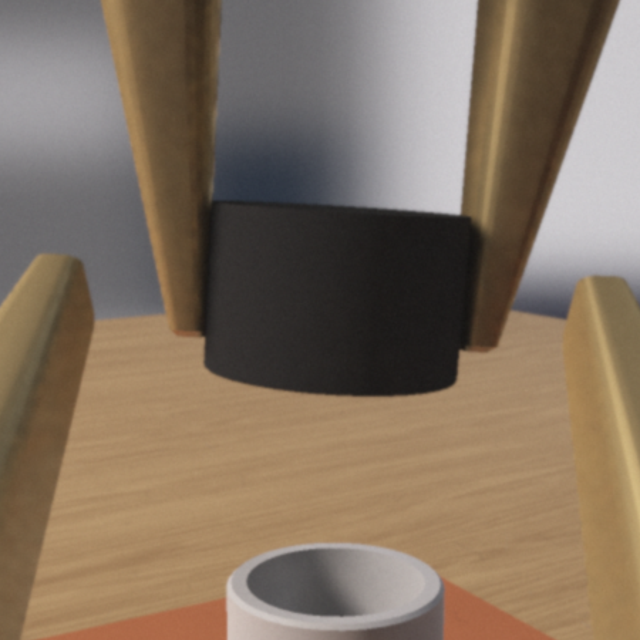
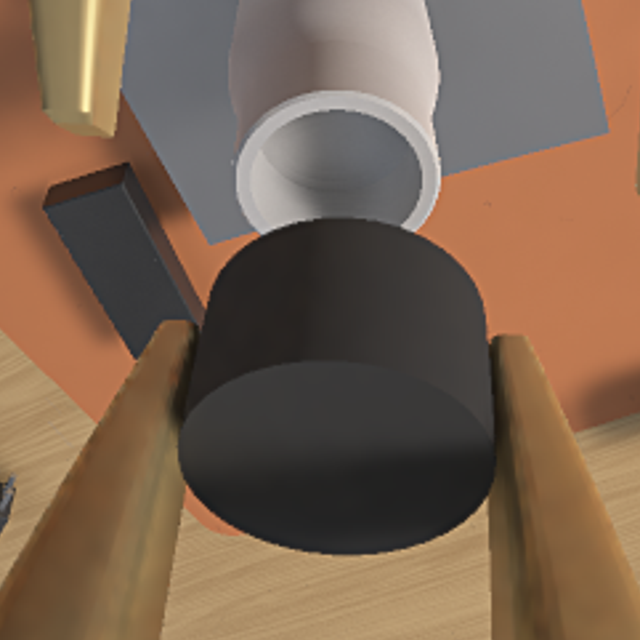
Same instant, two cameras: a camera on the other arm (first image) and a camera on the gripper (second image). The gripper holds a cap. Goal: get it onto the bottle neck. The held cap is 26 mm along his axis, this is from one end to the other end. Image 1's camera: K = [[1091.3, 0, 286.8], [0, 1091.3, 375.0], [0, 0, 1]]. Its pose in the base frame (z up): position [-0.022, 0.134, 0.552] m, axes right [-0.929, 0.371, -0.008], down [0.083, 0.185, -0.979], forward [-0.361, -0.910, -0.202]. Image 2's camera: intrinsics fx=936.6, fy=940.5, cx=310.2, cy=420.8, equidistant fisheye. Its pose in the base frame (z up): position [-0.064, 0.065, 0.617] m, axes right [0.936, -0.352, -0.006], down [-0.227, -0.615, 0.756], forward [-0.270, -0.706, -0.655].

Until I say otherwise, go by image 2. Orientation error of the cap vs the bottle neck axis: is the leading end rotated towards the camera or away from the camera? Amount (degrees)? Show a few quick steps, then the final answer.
If it were straight, the cap would be seen about 43° from end-on
It's seen about 45° from end-on
Its back end leans 45 - 43 = 2° away from the camera, so its leading end points towards the camera
=> 2° towards

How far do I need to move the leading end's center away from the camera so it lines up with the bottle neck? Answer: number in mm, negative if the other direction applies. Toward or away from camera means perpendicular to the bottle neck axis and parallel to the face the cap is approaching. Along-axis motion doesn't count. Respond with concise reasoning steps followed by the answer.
Image 2: leading end at x=345, y=327, bottle neck at x=336, y=183
Image 1: leading end at x=329, y=371, bottle neck at x=335, y=579
Let g be the gap along the axis, d the offset away from image 2's camera, and s the offset to the right in image 2
s ≈ 0.8 mm
In image 2 it looks 20.9 mm out along the axis: 0.57 g + 0.82 d = 20.9
In image 1 it looks 33.3 mm out along the axis: 0.93 g + 0.38 d - 0.04 s = 33.3
Solving: g = 35.5 mm, d = 0.8 mm
=> -0.8

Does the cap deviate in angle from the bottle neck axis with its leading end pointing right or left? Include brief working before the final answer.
Leading end at x=345, y=327
20 mm back along its center line: x=338, y=433
If it were straight, that would be at x=348, y=431
The difference has a component of 10.4 px left
At about 7.56 px/mm, that's 10.4 / 7.56 = 1.4 mm
Its back end leans asin(1.4 / 20) = 4° that way, so its leading end points right
=> Right
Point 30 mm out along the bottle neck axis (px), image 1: x=335, y=406
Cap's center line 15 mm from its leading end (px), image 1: x=335, y=279
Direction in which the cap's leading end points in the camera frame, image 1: [-0.06, 0.98, 0.18]
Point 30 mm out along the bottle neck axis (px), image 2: x=339, y=297
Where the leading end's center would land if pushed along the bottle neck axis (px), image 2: x=341, y=186
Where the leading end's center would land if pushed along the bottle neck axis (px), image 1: x=329, y=578

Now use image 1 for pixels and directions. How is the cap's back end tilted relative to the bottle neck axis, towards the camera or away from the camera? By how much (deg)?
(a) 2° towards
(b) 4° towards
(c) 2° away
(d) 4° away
c

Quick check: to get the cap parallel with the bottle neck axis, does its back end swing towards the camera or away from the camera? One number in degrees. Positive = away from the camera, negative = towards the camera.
-2
